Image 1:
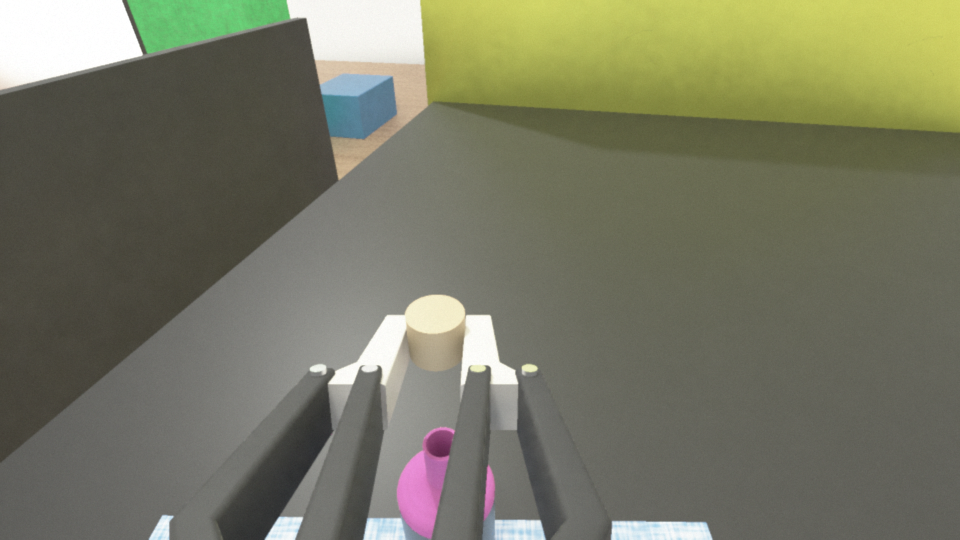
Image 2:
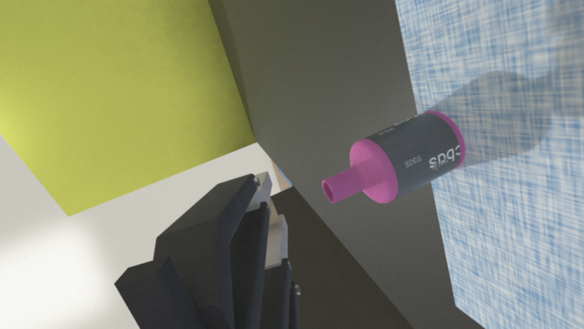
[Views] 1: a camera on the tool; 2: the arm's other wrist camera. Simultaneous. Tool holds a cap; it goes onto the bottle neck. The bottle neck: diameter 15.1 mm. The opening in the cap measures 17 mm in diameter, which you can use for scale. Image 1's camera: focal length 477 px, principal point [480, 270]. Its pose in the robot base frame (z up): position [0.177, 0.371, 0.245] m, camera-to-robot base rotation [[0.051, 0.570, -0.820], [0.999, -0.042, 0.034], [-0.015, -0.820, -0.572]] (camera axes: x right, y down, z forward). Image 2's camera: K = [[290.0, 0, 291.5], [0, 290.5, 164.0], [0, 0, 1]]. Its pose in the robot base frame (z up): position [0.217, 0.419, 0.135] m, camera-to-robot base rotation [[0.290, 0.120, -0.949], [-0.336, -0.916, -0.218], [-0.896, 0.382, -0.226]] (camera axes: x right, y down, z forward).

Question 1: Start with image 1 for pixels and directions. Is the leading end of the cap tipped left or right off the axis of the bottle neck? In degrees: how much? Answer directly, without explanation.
1° left
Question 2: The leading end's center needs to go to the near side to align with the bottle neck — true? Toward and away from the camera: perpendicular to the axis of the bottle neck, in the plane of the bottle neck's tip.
yes
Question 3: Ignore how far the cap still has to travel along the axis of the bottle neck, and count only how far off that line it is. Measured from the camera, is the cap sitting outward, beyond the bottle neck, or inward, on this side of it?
Outward
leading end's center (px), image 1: [437, 350]
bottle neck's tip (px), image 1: [441, 443]
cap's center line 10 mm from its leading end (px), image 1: [436, 331]
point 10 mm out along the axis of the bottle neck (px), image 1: [440, 427]
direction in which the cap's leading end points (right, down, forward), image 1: [0.00, 0.82, 0.57]
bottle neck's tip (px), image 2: [328, 191]
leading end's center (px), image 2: [272, 206]
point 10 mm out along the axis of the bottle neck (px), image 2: [313, 198]
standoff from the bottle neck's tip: 3.2 cm
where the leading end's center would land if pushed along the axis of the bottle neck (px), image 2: [316, 185]
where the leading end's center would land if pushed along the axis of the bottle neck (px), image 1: [442, 405]
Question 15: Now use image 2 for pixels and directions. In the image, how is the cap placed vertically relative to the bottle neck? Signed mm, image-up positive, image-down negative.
+6 mm
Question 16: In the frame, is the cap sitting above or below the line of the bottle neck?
Above
